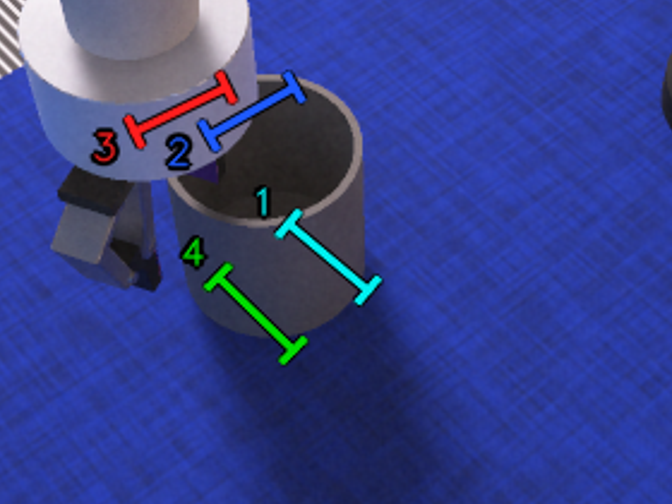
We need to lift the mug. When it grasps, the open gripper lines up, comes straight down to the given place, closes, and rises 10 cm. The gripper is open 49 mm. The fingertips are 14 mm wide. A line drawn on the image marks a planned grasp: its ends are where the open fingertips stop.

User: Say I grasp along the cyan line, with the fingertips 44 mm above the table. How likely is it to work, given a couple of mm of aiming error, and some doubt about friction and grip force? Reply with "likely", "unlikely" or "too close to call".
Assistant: likely
